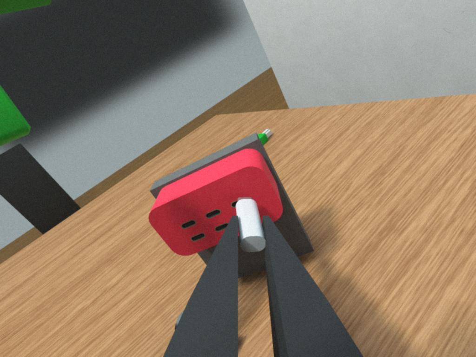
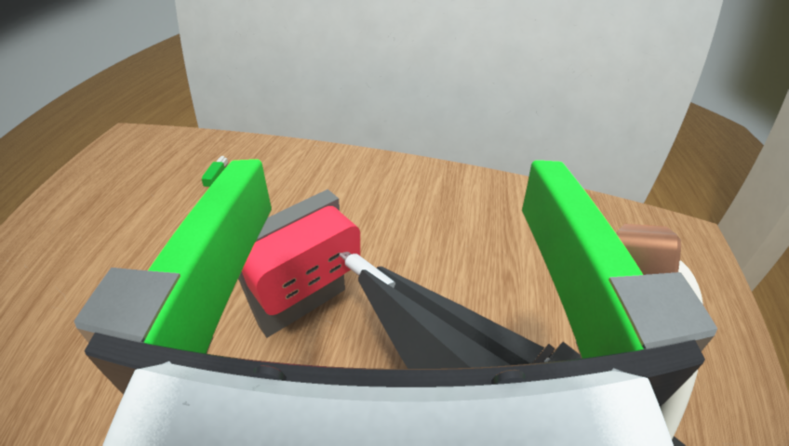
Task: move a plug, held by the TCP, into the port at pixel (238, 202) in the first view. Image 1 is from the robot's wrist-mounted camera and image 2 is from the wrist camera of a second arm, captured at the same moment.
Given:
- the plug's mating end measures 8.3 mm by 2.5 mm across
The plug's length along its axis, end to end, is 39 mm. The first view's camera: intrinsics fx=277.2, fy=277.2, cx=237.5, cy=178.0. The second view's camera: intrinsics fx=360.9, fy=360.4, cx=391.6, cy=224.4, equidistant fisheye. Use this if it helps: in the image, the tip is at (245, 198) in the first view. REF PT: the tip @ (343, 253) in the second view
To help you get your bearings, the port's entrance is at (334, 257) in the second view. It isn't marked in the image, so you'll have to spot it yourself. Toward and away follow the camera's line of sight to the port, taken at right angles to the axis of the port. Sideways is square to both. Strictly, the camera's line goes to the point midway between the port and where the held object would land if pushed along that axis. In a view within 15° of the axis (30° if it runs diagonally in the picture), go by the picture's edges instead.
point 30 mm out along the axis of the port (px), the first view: (238, 237)
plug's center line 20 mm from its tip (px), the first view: (248, 219)
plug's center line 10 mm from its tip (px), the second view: (354, 262)
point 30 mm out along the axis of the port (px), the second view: (364, 286)
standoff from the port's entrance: 3 mm
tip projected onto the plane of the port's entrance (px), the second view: (340, 250)
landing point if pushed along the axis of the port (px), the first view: (244, 195)

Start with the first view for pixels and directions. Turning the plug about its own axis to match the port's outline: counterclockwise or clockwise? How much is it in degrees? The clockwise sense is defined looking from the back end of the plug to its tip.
27.1 deg counterclockwise

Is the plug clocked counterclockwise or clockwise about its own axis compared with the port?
clockwise

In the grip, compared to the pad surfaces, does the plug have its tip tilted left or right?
left

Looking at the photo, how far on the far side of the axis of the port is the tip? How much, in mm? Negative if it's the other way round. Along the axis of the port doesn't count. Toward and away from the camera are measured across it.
-5

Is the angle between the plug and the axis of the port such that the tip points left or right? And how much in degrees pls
3.9 deg left

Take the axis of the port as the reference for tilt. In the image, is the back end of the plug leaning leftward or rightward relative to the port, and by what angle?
Rightward, 3.9°

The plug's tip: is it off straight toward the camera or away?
Away, by 3.0°.

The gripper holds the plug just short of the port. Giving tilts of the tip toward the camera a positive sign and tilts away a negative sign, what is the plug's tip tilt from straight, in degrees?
-3.0°

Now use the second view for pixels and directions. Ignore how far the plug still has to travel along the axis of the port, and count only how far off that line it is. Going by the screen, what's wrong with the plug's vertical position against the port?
It's high

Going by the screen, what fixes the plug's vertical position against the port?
Bring it lower
